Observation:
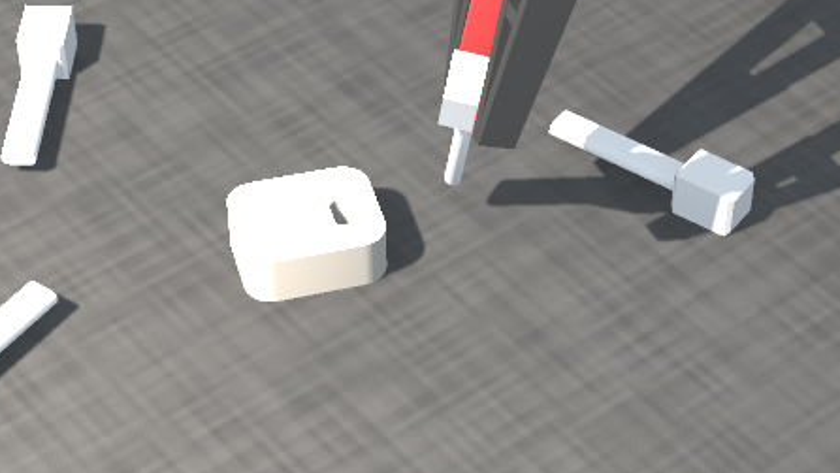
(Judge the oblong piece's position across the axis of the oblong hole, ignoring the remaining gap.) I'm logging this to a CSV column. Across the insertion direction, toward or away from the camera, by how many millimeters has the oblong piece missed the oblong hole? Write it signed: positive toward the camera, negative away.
-11.6
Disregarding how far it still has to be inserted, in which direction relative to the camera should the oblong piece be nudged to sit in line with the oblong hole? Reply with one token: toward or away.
toward
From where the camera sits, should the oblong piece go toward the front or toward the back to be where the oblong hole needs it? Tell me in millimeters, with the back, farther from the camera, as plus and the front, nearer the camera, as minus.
-11.6 mm
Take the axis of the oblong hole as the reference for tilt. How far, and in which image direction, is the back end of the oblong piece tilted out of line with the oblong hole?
4.1° to the right
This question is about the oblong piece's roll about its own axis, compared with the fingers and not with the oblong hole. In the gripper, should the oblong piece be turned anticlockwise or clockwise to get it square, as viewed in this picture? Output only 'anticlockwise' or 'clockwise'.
anticlockwise
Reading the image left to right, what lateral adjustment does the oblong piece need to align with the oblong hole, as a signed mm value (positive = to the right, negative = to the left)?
-24.5 mm
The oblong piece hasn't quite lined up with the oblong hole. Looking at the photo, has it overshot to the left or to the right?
It has overshot to the right.
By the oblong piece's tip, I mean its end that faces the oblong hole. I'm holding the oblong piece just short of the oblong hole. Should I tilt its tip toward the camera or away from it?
Toward the camera.
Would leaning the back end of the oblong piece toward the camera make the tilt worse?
Yes
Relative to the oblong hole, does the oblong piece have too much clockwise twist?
Yes.
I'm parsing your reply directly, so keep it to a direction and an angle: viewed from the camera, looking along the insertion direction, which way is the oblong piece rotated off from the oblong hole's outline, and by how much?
clockwise 26.3°
